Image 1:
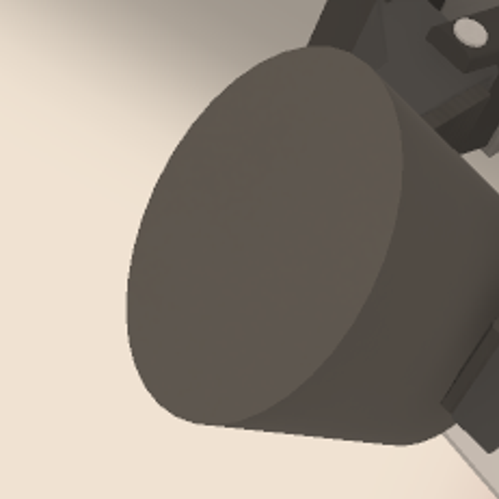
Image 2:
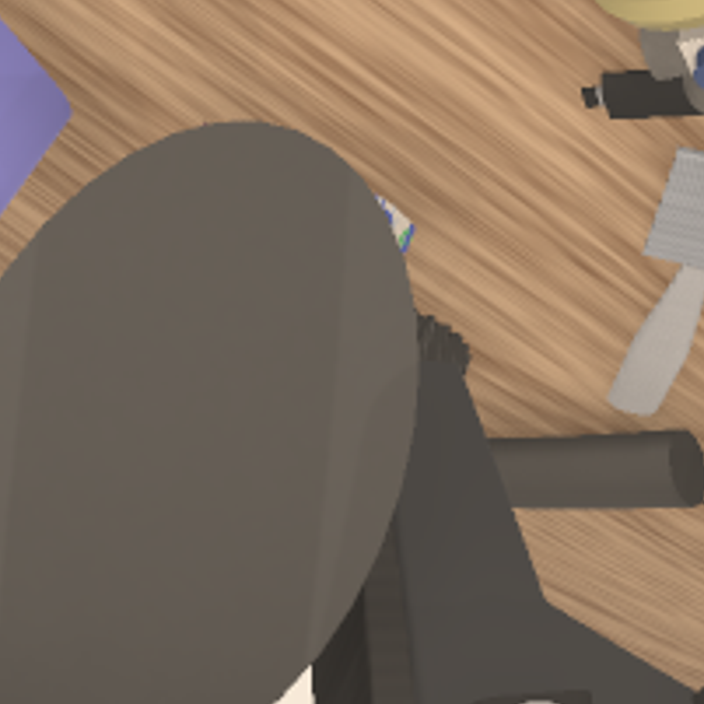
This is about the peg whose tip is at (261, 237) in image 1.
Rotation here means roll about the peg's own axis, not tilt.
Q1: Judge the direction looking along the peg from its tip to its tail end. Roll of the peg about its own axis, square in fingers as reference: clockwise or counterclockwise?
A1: Counterclockwise
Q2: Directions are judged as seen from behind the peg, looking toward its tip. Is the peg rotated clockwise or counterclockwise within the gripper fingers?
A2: Clockwise
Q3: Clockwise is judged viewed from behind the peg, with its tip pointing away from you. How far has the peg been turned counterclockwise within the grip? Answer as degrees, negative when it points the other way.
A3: -17
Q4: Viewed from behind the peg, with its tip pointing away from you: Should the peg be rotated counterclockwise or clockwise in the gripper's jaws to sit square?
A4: Counterclockwise
